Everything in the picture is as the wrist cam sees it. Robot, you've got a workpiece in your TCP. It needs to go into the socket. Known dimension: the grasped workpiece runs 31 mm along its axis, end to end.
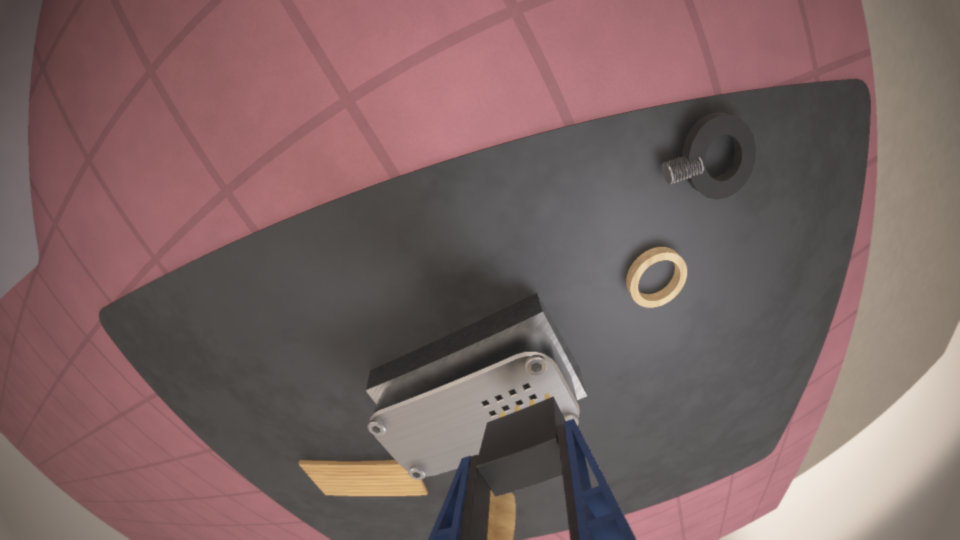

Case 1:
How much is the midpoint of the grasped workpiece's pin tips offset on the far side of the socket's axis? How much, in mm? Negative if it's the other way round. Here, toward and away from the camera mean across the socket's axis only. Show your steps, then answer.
Tip at (528, 411), socket at (509, 401)
Gap along the axis ≈ 8.4 mm
Pushed straight in, it lands at (527, 395)
Its miss has a component of 4.9 px to the near side
Scale that way ≈ 2.35 px/mm
Offset = 4.9 / 2.35 = 2.1 mm
So: -2.1

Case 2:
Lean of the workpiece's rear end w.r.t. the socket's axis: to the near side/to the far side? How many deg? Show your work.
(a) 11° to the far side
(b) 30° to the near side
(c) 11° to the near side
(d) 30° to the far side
Tip at (528, 411)
30 mm back along its center line: (524, 468)
If it were straight, that would be at (532, 483)
The difference has a component of 13.9 px to the near side
At about 2.53 px/mm, that's 13.9 / 2.53 = 5.5 mm
Its rear end leans asin(5.5 / 30) = 11° that way, so its tip points to the far side
So: c

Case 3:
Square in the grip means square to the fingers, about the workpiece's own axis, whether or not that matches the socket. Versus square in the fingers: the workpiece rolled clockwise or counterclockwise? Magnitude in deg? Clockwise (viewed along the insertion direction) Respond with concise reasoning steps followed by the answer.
Across its tip, its midline runs from (504, 420) to (553, 401)
Square in the fingers, that would run from (504, 420) to (553, 401)
So it's rolled about 0°
So: 0°

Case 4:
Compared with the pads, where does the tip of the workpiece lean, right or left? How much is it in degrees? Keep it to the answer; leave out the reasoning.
1° left

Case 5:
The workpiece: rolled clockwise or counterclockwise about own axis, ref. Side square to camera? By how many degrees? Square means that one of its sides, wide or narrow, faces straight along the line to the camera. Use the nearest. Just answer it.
28° counterclockwise

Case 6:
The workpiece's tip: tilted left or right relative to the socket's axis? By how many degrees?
4° right

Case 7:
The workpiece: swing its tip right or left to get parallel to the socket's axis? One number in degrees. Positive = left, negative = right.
4

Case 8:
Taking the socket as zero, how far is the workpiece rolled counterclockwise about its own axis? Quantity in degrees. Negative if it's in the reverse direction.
-1
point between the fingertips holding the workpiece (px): (522, 450)
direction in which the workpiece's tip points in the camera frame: [0.16, -0.14, 0.98]
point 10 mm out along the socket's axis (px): (508, 420)
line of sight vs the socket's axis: 38°
